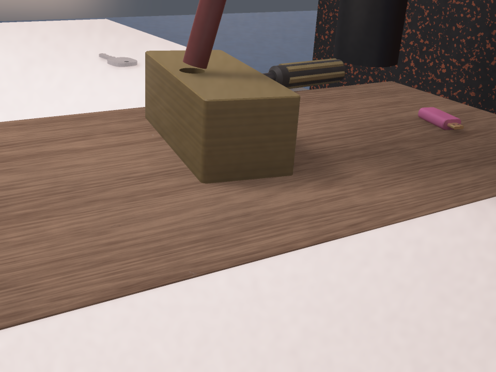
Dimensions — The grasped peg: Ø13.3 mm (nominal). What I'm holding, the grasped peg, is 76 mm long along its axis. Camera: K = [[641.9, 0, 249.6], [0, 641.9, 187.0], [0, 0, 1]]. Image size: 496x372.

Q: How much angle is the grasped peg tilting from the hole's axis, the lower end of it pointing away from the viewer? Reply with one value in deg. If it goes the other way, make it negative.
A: -3
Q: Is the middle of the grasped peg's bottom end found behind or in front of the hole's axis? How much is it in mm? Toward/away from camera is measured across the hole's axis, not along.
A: Unclear from this view: somewhere between 11 mm in front and 0 mm. I'd look again from closer, or from another side.
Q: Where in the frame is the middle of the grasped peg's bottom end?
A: [194, 64]
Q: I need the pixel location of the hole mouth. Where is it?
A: [192, 70]
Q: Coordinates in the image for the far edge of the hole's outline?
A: [192, 67]
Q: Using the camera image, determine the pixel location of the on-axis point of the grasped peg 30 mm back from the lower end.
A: [210, 9]
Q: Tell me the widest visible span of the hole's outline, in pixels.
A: 26 px
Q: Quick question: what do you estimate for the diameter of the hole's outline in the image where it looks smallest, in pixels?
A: 6 px
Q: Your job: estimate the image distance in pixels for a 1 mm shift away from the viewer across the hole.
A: 0.4
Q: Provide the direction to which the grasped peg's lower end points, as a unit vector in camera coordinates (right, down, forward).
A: [-0.30, 0.90, 0.31]
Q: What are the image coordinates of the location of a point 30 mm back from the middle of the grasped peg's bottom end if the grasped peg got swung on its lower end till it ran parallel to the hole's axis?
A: [196, 6]
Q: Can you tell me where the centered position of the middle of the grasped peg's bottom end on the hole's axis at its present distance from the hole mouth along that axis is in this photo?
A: [192, 61]
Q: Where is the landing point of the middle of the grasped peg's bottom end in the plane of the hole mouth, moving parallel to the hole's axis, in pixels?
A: [194, 73]
